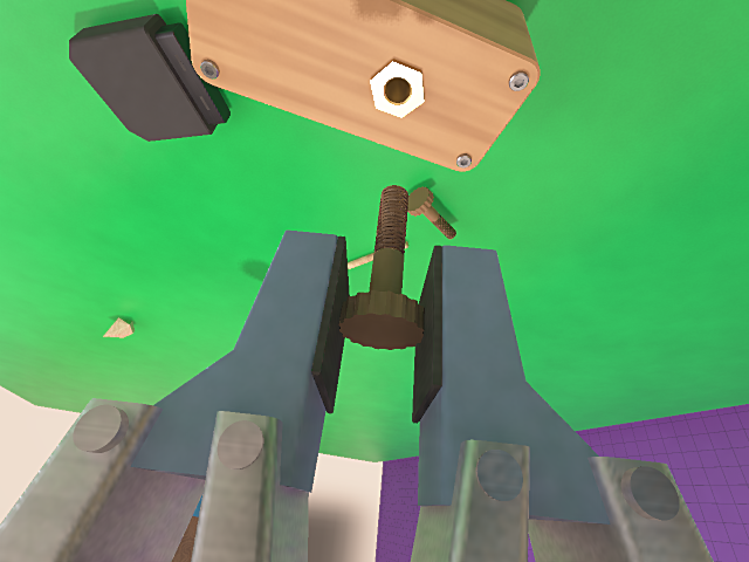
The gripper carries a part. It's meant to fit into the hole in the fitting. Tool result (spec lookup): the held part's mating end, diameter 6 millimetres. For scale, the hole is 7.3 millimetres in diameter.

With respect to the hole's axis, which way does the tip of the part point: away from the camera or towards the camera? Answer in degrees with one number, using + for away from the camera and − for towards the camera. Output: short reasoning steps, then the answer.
If it were straight, the part would be seen about 44° from end-on
It's seen about 45° from end-on
Its rear end leans 45 - 44 = 1° away from the camera, so its tip points towards the camera
So: -1
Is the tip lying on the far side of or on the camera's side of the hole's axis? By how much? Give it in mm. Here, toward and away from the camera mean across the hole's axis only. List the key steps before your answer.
Tip at (394, 194), hole at (397, 91)
Gap along the axis ≈ 41.4 mm
Pushed straight in, it lands at (405, 89)
Its miss has a component of 3.1 px towards the camera
Scale that way ≈ 3.52 px/mm
Offset = 3.1 / 3.52 = 0.9 mm
So: camera's side, 0.9 mm
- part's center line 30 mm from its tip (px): (382, 322)
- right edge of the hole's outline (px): (410, 92)
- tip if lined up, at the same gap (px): (385, 196)
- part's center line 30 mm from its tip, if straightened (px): (382, 321)
